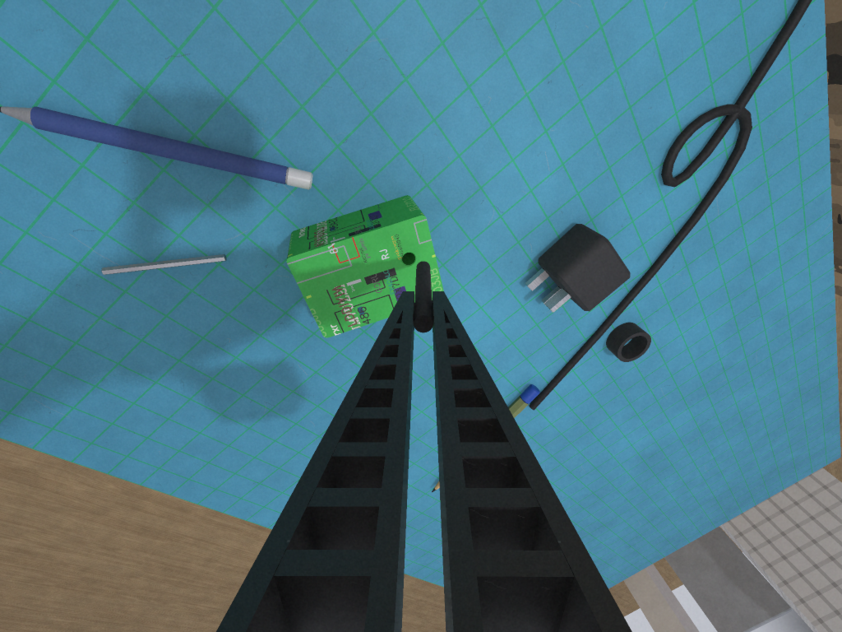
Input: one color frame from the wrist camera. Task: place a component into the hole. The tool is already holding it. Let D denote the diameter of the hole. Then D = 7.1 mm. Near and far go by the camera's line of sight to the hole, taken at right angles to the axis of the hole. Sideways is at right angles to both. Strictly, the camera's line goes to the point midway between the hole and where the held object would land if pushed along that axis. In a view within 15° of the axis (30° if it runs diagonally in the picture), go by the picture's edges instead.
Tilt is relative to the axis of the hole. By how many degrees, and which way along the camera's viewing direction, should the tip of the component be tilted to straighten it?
11° toward the camera
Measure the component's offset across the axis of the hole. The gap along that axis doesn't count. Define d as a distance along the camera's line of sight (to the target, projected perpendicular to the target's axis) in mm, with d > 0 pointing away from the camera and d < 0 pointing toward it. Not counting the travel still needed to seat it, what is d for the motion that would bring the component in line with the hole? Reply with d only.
1
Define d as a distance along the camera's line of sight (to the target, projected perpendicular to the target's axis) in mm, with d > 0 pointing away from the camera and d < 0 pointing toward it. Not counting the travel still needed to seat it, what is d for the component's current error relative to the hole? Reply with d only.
-1
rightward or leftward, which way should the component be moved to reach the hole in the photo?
leftward
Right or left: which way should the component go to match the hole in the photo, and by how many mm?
Left, 4 mm
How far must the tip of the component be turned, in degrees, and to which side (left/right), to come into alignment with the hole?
9 degrees, left
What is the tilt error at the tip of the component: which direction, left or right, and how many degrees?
Right, 9°
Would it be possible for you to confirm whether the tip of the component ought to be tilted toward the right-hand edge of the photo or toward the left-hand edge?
It ought to be tilted toward the left-hand edge.
